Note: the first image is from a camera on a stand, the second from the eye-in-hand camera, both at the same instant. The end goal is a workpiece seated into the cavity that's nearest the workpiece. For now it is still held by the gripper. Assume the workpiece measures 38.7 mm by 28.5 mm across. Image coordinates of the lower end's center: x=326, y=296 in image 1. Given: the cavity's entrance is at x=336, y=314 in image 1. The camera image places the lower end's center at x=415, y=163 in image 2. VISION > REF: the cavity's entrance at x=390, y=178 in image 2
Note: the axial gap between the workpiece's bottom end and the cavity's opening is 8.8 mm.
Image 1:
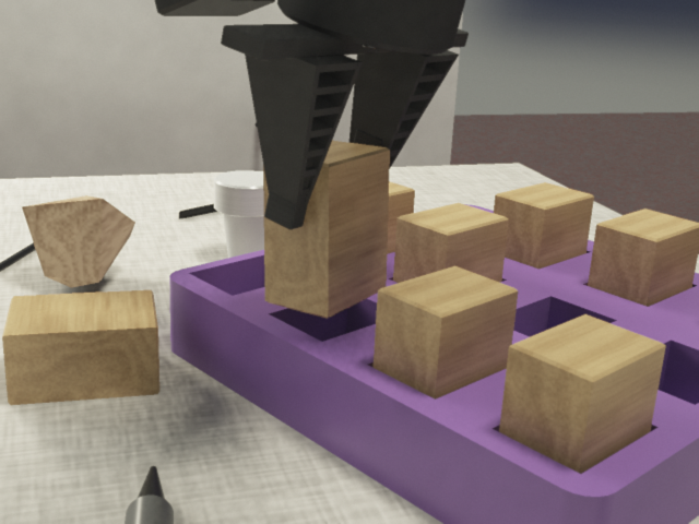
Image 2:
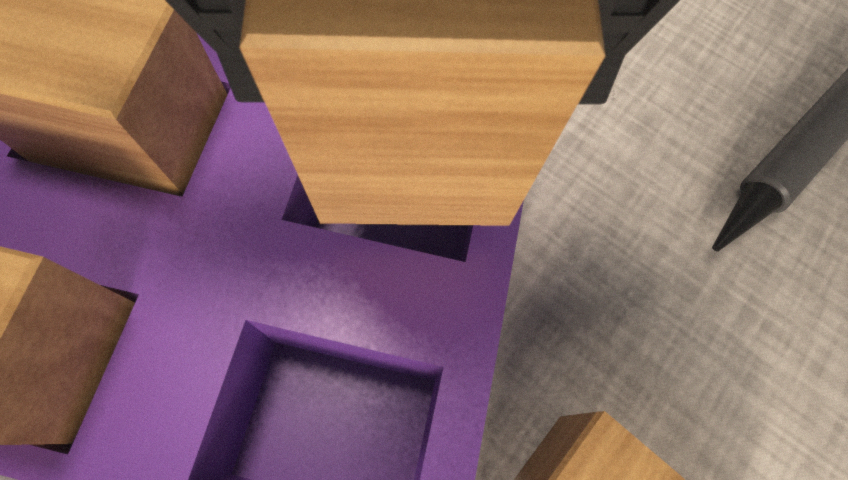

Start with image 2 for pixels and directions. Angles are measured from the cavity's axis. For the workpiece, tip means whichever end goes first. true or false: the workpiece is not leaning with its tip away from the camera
false
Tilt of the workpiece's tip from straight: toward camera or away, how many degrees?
Away, 3°
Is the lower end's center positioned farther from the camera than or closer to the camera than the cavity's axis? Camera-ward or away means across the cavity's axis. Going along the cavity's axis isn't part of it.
Closer
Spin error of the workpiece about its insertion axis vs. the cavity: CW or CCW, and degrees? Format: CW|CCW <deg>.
CCW 13
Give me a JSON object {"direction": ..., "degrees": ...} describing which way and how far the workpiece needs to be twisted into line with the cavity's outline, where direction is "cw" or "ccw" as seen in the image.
{"direction": "cw", "degrees": 13}
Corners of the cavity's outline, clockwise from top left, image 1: x=267, y=313, x=348, y=290, x=403, y=314, x=322, y=341
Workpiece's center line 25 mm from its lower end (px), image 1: x=327, y=233
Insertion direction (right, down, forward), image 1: [-0.05, 0.94, 0.34]
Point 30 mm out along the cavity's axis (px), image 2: x=387, y=99
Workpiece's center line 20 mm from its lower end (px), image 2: x=417, y=113
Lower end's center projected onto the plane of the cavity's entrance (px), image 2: x=414, y=182
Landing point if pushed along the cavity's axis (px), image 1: x=326, y=318
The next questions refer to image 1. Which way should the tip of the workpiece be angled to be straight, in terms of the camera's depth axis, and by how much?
Away from the camera, 2°
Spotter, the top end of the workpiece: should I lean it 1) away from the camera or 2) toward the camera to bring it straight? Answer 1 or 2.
2
